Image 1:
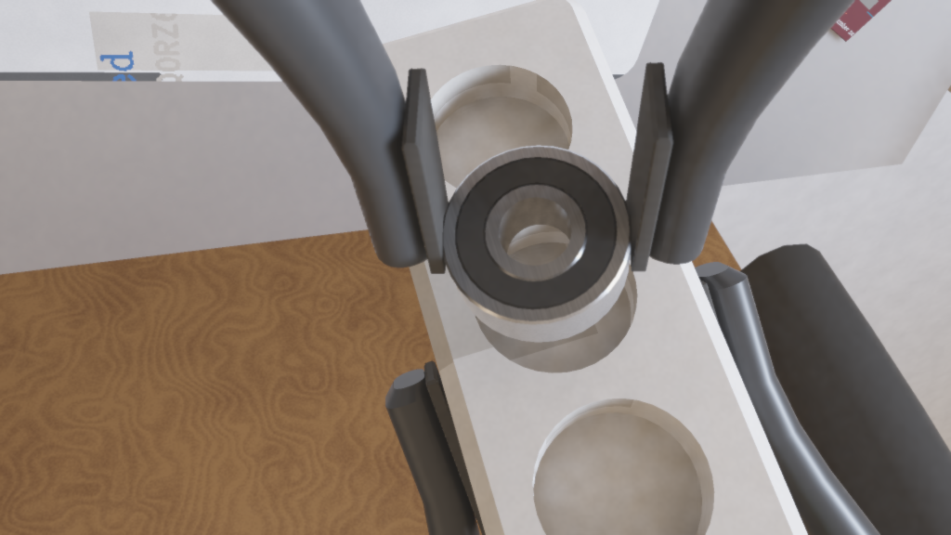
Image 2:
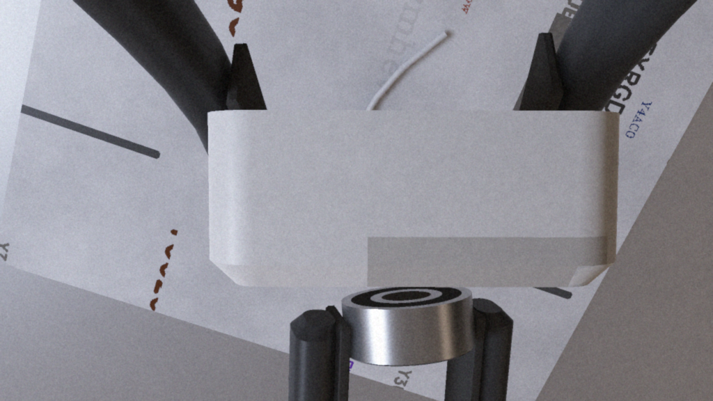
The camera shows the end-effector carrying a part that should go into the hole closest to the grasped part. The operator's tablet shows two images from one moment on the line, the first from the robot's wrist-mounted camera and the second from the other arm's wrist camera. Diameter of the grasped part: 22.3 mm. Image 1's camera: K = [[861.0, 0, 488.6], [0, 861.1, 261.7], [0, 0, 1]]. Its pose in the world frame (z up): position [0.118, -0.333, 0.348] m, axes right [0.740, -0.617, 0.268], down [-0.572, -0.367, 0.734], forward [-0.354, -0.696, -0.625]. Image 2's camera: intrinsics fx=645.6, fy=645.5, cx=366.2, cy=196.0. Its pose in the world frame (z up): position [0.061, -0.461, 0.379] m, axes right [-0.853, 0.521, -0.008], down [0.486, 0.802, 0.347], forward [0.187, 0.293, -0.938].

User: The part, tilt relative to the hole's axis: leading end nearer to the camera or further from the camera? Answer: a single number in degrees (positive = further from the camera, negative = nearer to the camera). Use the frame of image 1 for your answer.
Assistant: 3.3

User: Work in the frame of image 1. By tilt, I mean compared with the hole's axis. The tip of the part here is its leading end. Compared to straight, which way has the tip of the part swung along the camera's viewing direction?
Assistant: Away from the camera

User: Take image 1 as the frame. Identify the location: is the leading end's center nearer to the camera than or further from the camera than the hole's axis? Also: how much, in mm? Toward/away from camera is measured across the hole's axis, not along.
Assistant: Further, 1 mm

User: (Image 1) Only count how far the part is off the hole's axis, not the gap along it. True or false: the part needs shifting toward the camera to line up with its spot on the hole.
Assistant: True

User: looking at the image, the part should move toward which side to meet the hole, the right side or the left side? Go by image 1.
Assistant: the right side

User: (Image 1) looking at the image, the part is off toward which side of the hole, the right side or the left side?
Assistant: the left side

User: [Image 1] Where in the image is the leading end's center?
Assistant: [540, 255]

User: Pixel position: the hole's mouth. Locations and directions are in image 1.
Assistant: [554, 292]

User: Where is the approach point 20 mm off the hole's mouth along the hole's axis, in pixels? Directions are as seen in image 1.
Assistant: [556, 234]

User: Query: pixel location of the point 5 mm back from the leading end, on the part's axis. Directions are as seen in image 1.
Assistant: [537, 242]

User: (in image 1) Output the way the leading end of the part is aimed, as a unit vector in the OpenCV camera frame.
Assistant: [0.12, 0.32, 0.94]

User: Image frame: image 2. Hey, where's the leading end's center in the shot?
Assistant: [406, 295]

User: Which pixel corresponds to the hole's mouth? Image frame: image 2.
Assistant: [397, 229]

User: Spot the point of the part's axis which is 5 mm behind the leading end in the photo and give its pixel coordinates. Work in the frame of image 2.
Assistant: [408, 324]

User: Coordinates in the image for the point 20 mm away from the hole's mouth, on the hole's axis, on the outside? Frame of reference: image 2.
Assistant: [396, 346]

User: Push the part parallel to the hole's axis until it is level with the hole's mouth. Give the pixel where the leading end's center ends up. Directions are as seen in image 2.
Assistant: [406, 228]

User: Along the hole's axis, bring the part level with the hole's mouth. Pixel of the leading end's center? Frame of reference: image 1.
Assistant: [540, 287]
